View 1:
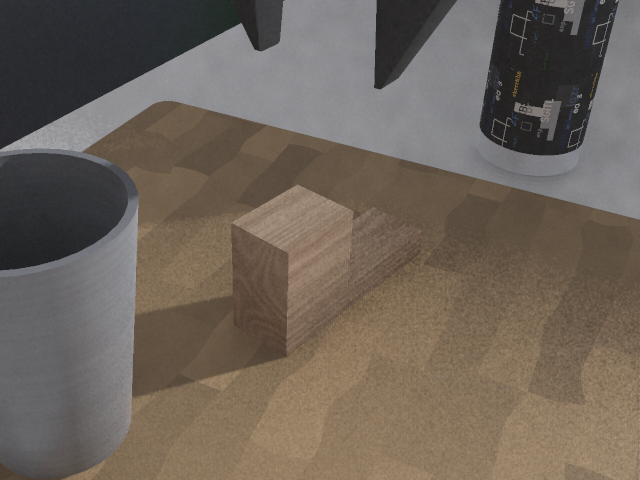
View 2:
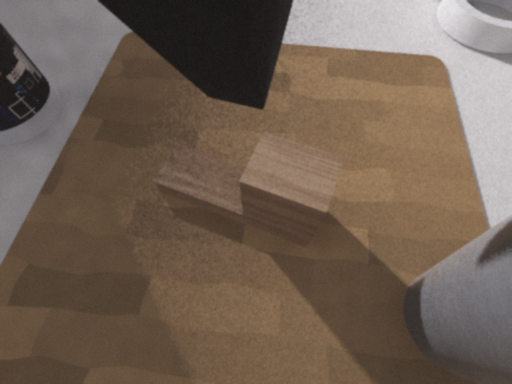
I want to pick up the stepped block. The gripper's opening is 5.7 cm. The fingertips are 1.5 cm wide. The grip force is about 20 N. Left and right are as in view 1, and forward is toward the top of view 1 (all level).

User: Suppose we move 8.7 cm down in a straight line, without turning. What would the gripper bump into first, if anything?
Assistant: Nothing
